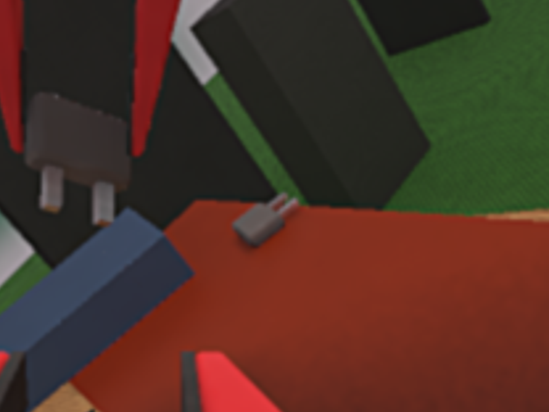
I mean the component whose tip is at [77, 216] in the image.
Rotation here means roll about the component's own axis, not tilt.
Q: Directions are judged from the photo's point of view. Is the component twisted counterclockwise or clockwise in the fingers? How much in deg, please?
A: clockwise, 29°
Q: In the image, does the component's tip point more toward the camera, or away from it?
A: toward
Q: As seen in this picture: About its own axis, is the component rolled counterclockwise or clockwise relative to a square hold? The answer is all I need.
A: clockwise
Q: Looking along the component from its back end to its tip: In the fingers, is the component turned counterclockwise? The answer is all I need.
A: yes
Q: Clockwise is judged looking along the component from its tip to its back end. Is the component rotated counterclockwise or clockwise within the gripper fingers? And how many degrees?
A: clockwise, 29°
